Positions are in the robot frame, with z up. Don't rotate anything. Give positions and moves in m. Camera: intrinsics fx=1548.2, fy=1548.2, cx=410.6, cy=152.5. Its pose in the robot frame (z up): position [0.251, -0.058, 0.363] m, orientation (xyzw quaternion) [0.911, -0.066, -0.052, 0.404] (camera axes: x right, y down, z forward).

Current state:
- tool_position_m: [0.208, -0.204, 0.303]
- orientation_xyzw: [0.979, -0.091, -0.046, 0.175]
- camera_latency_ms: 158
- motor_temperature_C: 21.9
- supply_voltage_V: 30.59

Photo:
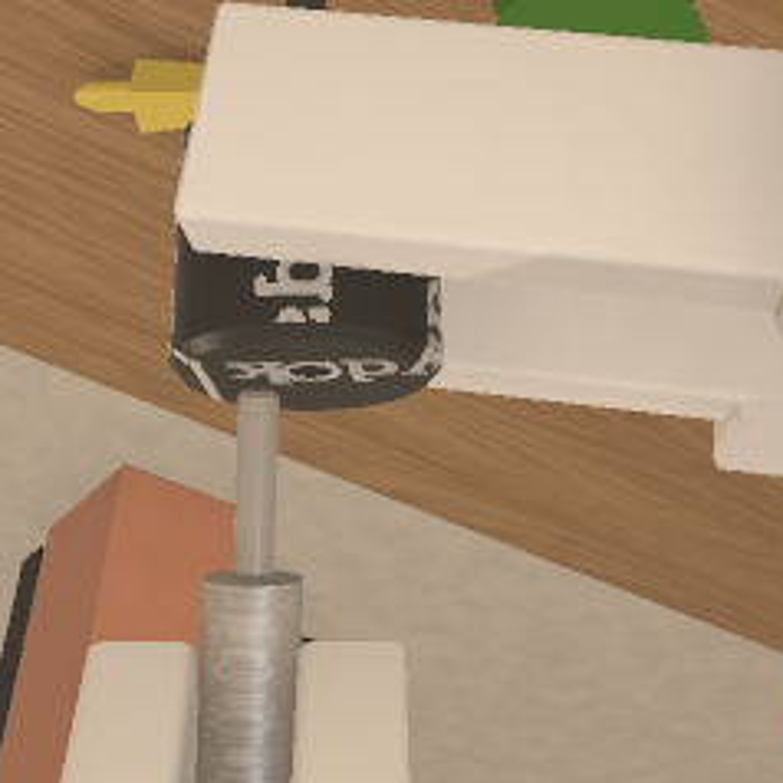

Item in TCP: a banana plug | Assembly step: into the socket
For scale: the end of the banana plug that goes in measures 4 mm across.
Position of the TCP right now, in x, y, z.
[0.208, -0.204, 0.303]
